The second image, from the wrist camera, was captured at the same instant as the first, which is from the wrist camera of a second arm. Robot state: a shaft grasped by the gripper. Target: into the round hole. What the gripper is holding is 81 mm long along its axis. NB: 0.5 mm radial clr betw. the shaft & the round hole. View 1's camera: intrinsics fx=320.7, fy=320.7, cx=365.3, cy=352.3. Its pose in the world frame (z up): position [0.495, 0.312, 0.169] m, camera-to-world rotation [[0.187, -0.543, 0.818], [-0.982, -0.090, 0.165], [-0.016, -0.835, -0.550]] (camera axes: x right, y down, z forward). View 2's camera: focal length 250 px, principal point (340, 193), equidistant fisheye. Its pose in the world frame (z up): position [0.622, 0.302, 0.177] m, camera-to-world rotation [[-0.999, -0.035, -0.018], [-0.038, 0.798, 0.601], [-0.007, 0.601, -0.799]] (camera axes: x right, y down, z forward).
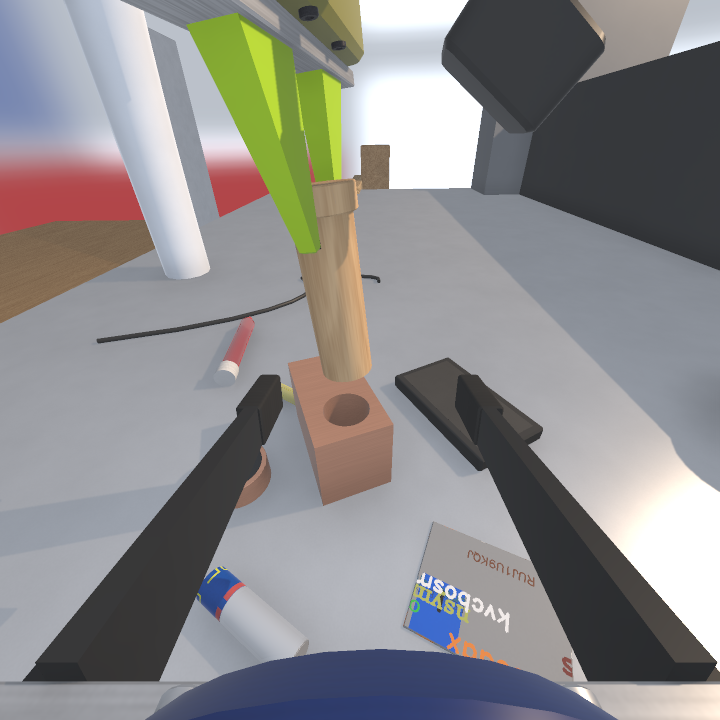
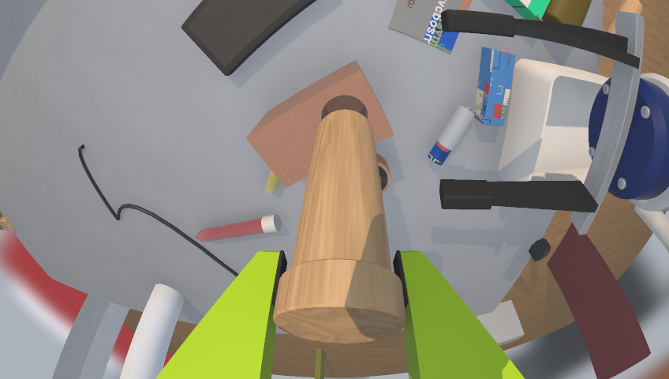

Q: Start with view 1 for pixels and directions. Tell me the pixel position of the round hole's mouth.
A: (346, 408)
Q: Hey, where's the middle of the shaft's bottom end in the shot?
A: (347, 367)
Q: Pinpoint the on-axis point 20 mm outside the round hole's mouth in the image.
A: (344, 379)
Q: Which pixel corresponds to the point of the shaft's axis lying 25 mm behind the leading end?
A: (339, 321)
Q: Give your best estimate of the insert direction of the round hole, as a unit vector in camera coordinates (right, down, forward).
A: [0.02, 0.83, 0.55]
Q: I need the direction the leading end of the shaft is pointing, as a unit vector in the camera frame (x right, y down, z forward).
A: [0.11, 0.85, 0.52]
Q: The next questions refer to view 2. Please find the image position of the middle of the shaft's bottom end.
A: (345, 134)
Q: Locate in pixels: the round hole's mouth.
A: (344, 117)
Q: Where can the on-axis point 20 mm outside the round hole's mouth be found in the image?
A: (345, 131)
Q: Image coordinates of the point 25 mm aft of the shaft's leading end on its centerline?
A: (344, 168)
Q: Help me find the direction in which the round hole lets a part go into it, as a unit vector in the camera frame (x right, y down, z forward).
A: [0.01, -0.60, 0.80]
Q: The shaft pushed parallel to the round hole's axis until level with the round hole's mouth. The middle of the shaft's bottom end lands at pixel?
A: (344, 114)
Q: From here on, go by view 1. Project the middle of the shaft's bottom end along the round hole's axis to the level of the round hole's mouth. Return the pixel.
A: (349, 409)
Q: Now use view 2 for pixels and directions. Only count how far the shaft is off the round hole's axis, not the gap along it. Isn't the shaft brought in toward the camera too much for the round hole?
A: Yes
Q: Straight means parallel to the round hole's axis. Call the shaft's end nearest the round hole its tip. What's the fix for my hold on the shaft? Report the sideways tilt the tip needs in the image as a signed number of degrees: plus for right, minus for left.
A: -2°
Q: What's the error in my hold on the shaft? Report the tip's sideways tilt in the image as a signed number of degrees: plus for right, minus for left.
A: 2°
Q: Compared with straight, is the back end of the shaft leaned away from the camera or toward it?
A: Away from the camera
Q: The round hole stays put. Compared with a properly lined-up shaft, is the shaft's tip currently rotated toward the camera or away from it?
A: The tip is rotated 6° toward the camera.
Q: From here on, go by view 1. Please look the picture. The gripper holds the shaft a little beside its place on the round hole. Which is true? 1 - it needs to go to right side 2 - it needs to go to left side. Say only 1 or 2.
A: 2
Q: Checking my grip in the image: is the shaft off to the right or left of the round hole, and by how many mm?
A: Right, 2 mm
